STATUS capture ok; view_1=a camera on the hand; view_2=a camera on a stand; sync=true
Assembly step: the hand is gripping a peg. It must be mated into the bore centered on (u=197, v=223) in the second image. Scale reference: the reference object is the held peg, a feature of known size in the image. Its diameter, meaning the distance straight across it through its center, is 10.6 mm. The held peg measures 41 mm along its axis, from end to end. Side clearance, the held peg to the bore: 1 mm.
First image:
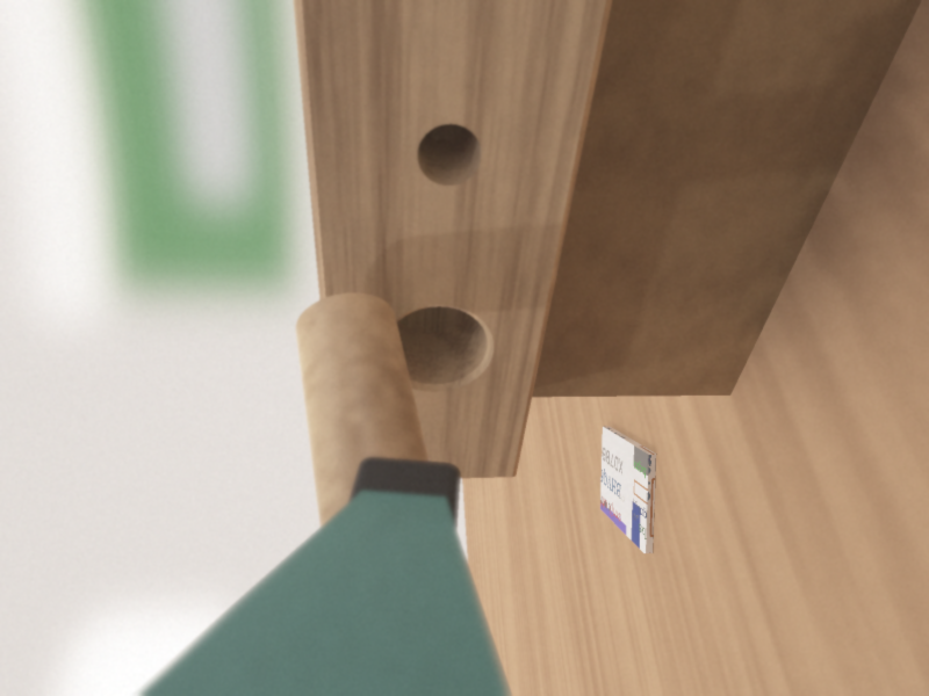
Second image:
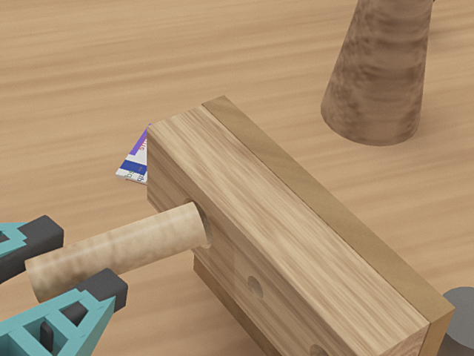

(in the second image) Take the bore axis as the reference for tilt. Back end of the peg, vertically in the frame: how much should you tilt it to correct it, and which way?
5°, down

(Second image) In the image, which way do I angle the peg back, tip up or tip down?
Tip up

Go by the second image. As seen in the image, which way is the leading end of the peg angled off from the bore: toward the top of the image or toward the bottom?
bottom

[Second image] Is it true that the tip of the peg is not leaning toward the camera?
No

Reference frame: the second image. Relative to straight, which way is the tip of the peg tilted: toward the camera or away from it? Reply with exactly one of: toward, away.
toward

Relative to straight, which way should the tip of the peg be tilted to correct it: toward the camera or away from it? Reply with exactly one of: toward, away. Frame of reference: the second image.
away

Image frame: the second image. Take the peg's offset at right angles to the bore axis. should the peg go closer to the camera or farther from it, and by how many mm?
farther from the camera, 13.2 mm
